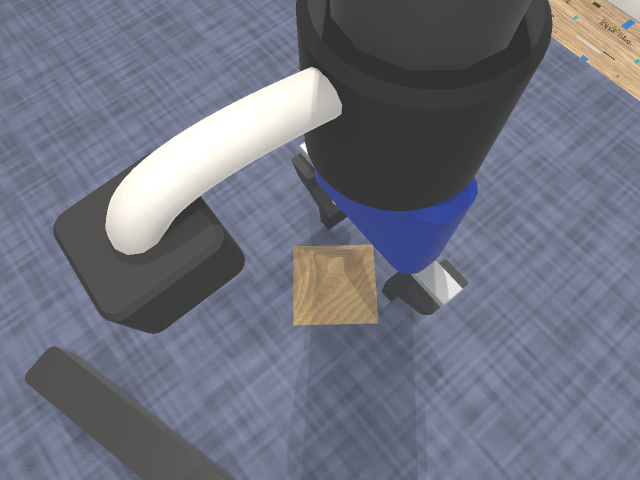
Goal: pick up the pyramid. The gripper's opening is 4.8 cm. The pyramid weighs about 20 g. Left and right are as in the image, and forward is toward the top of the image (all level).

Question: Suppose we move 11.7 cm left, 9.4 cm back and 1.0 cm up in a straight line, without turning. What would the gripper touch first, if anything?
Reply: Nothing
